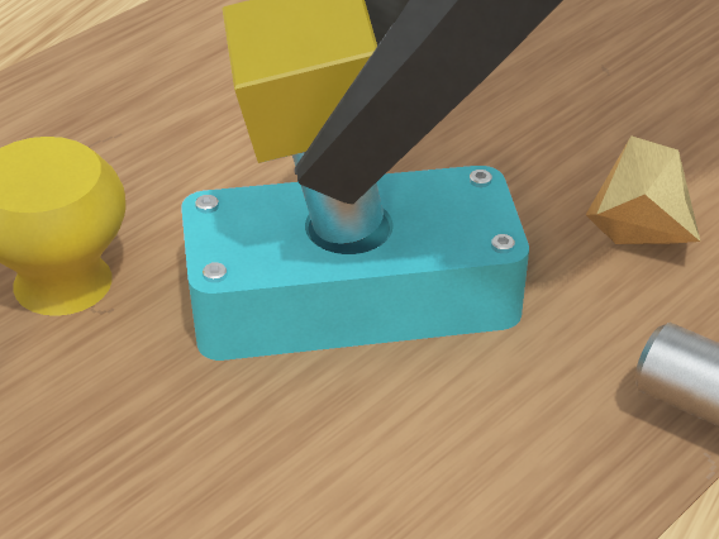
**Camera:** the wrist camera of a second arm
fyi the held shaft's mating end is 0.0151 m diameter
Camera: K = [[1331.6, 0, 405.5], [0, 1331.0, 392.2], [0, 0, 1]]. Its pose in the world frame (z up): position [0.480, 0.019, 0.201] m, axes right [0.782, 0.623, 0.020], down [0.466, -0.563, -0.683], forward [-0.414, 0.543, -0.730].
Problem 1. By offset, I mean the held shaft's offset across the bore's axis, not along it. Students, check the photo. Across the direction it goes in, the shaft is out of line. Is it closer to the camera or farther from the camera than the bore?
Closer

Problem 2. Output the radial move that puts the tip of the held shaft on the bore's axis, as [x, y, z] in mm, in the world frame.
[-0.7, 0.7, 0.0]

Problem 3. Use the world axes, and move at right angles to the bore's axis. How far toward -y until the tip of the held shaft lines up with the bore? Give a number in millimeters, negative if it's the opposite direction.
-0.7

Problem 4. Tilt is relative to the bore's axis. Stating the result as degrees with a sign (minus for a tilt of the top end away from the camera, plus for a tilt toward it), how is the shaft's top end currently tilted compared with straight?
+3°

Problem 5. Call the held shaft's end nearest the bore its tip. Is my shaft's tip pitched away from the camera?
Yes.

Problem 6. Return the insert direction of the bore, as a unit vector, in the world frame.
[0.00, 0.00, -1.00]

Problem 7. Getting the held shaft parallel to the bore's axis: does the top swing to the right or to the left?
right

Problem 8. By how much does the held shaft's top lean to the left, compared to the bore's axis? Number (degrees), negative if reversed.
11
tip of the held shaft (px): [349, 223]
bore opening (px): [349, 225]
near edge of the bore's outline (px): [349, 252]
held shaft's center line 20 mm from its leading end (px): [329, 150]
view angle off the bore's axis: 50°
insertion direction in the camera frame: [-0.02, 0.68, 0.73]
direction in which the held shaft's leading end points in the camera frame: [0.16, 0.64, 0.76]
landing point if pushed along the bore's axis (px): [349, 228]
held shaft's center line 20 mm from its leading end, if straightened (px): [348, 145]
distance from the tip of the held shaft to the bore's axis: 0.9 mm
